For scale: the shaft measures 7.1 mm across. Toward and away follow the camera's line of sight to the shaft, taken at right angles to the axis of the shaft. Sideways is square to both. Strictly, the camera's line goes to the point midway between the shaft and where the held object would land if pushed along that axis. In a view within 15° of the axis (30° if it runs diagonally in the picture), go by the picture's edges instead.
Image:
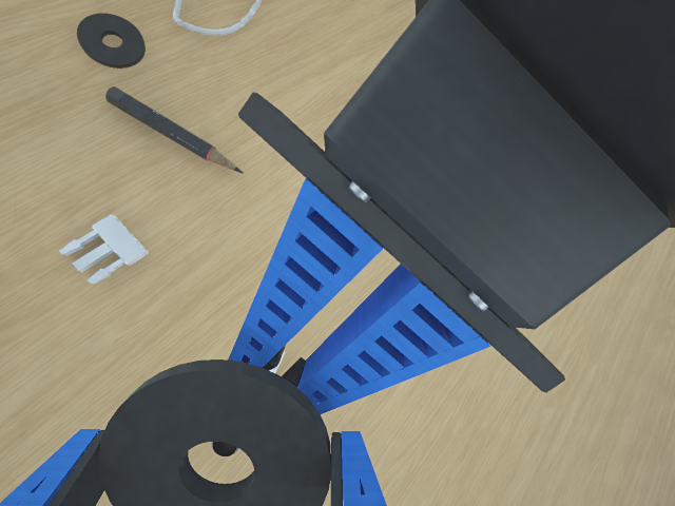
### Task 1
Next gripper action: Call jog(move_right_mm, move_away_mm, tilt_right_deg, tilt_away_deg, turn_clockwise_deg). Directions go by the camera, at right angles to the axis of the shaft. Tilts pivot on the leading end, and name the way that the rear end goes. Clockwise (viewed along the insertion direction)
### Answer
jog(-0.8, 1.9, -3, -3, 0)

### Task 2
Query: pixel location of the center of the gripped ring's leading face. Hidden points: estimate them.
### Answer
(223, 455)

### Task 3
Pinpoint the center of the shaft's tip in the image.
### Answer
(224, 445)

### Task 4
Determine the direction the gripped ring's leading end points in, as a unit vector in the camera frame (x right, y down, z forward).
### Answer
[-0.03, -0.21, 0.98]

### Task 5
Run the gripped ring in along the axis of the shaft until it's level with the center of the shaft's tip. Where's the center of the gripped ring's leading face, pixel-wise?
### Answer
(230, 440)

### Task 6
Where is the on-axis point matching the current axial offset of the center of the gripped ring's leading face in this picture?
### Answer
(217, 460)
